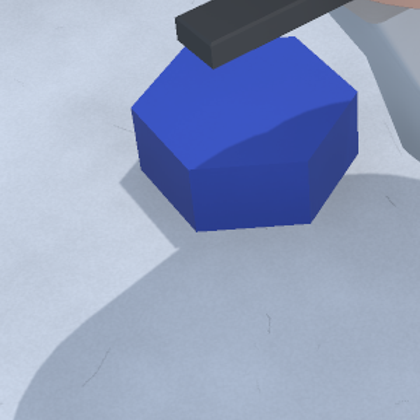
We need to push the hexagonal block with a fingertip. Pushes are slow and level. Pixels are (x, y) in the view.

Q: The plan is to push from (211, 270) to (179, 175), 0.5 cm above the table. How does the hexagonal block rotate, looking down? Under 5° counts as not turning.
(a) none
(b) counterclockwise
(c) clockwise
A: c
